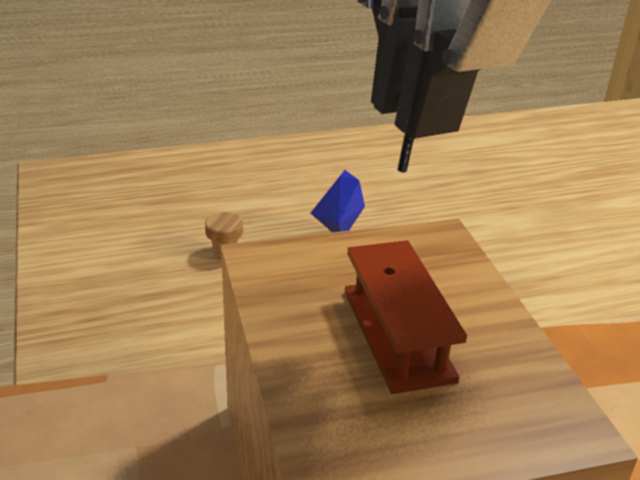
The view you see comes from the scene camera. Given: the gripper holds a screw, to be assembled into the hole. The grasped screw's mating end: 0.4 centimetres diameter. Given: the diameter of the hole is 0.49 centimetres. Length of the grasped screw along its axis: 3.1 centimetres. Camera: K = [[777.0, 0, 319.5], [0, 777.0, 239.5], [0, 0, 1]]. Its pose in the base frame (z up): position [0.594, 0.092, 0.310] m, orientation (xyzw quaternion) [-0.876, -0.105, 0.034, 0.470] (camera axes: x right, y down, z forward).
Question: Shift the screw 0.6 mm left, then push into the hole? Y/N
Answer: No. Swing the screw's upper end 5 deg left, pivoting on its tip. Then make that move, and push it straight in.
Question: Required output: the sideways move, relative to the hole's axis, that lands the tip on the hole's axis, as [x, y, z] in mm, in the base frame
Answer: [-0.6, -0.5, 0.0]
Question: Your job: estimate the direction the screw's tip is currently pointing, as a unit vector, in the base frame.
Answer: [-0.09, 0.02, -1.00]
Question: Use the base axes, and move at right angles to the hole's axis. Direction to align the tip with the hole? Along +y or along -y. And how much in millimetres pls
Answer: -y, 0.5 mm
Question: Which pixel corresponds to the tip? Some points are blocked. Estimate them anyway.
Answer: (402, 170)
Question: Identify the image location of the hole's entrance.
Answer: (389, 271)
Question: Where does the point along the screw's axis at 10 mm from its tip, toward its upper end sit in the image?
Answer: (407, 146)
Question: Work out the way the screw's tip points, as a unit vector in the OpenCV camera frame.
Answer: [-0.12, 0.80, 0.59]
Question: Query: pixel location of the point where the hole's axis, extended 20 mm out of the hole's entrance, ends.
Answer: (393, 228)
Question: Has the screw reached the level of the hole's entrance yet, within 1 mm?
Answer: No
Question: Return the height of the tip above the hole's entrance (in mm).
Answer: 45.1 mm
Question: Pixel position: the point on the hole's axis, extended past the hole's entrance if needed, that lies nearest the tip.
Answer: (400, 170)
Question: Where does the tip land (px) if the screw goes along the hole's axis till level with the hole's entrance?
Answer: (390, 270)
